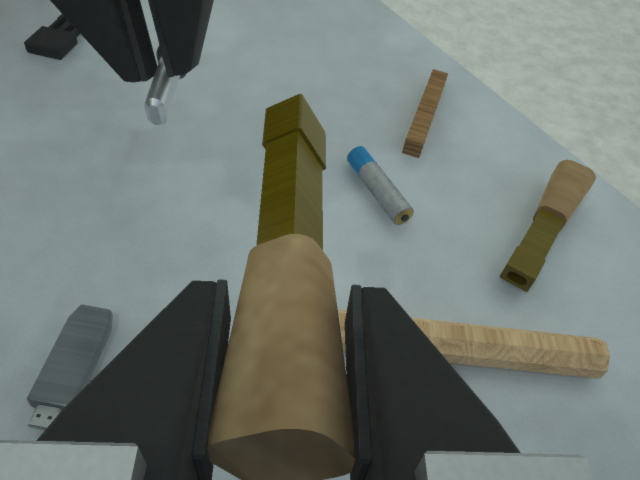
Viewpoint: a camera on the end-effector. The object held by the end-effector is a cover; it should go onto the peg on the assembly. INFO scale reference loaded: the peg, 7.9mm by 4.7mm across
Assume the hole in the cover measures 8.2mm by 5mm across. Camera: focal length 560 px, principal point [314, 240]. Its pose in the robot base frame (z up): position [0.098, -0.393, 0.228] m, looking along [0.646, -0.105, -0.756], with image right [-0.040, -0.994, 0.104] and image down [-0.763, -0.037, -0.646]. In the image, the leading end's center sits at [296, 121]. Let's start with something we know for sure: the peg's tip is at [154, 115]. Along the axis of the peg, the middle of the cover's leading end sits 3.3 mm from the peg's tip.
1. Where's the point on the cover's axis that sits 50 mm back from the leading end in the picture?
[288, 301]
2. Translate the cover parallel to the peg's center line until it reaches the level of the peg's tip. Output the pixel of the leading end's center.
[296, 112]
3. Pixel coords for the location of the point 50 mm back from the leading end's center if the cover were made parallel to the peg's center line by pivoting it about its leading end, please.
[288, 301]
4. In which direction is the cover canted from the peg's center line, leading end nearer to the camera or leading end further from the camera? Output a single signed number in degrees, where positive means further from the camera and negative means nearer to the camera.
0
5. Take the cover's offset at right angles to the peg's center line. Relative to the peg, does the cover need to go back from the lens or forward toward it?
Back from the lens, 9.5 mm.
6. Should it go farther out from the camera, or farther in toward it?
Farther out from the camera, 9.5 mm.
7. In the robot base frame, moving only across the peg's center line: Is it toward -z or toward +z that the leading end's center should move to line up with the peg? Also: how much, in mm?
-z, 4.3 mm
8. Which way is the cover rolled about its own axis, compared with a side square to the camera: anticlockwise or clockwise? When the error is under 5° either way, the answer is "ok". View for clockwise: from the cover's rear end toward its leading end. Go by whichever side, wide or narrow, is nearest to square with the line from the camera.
Anticlockwise
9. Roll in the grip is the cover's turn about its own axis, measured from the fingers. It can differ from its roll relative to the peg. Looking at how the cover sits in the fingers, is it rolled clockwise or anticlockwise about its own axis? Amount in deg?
Anticlockwise, 30°
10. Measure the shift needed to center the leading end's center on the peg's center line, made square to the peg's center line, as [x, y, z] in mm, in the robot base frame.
[1.4, 32.6, -4.3]
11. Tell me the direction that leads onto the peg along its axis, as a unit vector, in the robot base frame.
[1.00, -0.05, -0.02]
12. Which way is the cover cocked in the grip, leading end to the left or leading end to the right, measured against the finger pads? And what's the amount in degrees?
0°
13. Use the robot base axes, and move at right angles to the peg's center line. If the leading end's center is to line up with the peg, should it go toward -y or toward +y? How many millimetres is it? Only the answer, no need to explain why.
+y, 32.6 mm
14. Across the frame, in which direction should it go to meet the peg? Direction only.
left
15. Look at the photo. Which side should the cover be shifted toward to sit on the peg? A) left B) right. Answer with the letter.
A
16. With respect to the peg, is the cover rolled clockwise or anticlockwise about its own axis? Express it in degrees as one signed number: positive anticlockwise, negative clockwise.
29
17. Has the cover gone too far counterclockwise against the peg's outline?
Yes
